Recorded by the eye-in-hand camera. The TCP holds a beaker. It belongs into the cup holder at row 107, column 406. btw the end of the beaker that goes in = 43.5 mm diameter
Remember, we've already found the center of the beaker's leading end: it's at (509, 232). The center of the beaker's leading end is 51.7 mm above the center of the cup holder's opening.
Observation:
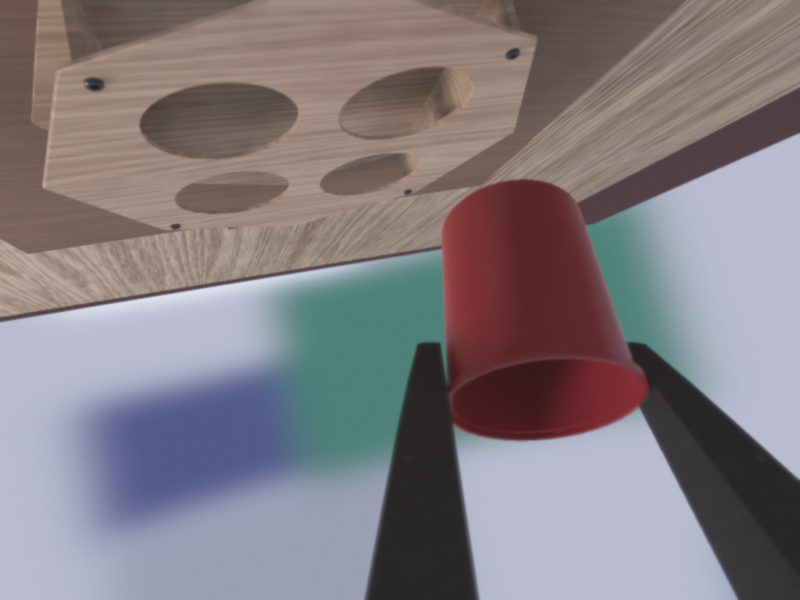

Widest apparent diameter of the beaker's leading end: 141 px
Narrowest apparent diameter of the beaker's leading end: 92 px
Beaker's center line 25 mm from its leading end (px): (521, 295)
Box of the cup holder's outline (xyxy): [338, 66, 473, 139]
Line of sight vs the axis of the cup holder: 65°
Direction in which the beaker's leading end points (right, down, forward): [0.00, -0.80, 0.59]
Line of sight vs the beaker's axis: 48°
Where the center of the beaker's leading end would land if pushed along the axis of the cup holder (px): (469, 82)

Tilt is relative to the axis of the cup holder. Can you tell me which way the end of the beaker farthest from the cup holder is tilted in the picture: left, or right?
Left

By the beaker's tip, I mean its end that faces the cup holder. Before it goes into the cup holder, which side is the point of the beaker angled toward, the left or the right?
It's angled toward the right.

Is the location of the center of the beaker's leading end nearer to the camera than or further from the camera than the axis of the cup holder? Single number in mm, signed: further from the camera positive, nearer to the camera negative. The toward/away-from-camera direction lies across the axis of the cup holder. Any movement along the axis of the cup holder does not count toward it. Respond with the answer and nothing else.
-3.2

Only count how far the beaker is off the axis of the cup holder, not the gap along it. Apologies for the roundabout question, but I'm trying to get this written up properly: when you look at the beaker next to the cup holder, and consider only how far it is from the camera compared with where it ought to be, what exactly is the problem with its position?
It's too close to the camera

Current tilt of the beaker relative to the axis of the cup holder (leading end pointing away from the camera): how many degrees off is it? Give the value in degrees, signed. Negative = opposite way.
33
